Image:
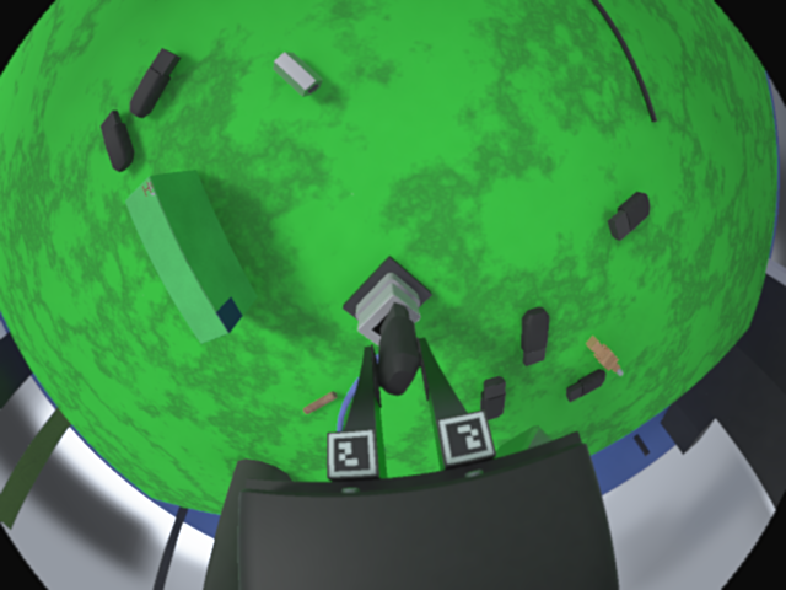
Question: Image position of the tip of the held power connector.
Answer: [395, 318]

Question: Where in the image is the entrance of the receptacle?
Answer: [388, 324]

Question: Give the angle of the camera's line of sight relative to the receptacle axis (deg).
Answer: 32 degrees

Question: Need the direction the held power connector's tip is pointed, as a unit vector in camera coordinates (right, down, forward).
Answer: [0.00, -0.48, 0.88]

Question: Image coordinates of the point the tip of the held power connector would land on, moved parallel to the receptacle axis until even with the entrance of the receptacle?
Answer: [395, 317]

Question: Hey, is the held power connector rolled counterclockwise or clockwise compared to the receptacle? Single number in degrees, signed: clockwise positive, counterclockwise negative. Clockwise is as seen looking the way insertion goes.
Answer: -20

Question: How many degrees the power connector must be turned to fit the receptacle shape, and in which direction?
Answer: 20° clockwise

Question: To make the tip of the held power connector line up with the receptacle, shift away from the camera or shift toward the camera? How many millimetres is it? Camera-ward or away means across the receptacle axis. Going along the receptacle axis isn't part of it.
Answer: away, 4 mm

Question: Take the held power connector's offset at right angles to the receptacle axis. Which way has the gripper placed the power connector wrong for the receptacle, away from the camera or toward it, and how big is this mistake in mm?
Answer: Toward the camera, 4 mm.

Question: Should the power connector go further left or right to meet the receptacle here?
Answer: left

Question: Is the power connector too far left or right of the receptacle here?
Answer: right
